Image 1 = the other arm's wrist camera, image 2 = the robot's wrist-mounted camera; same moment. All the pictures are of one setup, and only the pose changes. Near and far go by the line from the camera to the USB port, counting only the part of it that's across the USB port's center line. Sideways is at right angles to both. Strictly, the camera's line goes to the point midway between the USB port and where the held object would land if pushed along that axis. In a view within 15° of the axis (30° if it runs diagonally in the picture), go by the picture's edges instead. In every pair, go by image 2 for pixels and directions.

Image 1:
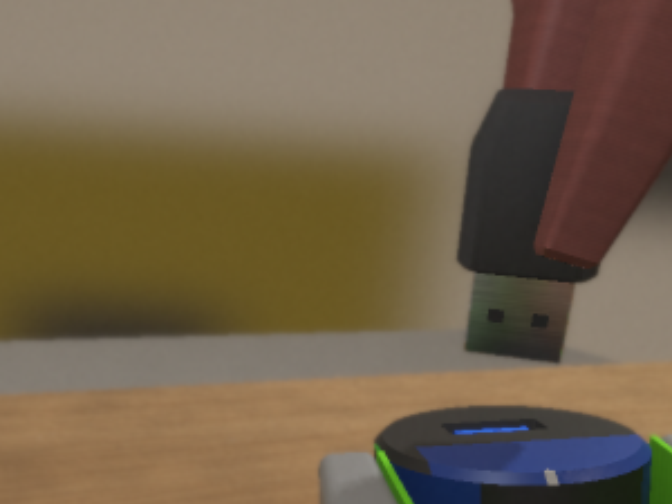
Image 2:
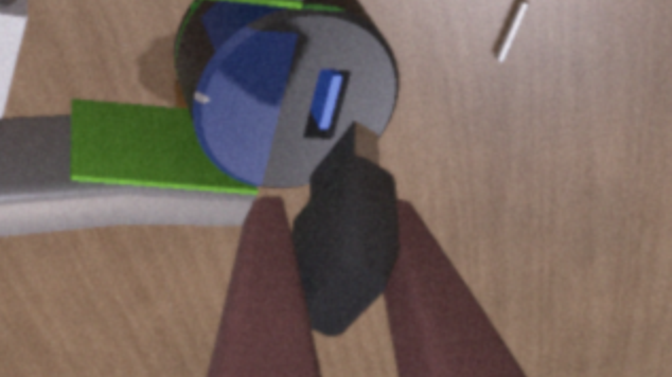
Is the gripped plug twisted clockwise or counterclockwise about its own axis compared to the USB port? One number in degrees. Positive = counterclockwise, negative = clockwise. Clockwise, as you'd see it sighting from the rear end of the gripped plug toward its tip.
-20

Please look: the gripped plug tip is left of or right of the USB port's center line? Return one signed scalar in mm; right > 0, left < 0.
-1.3

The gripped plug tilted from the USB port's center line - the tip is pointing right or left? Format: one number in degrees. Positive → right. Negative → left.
+15
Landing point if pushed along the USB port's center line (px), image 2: (324, 117)

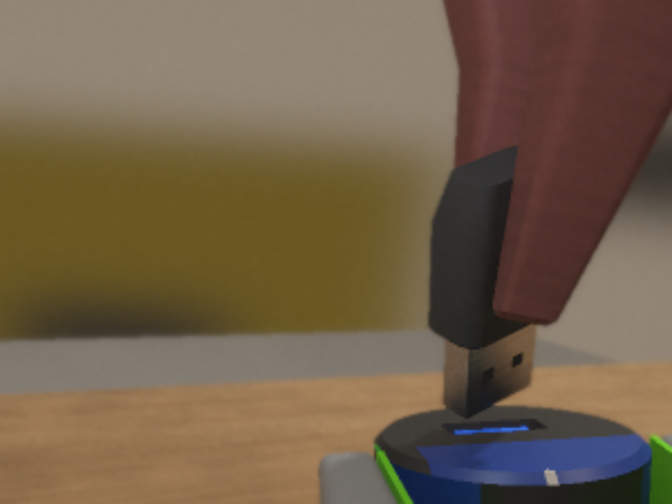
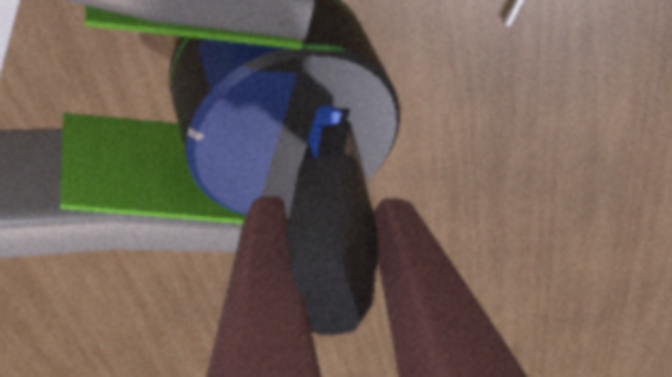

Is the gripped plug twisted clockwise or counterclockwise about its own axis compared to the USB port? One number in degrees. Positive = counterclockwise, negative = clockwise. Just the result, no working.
+29

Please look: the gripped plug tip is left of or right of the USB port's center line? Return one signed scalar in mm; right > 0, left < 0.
+2.1

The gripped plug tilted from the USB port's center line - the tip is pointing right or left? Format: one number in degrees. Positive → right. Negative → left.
+16
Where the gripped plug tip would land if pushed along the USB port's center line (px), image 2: (339, 140)
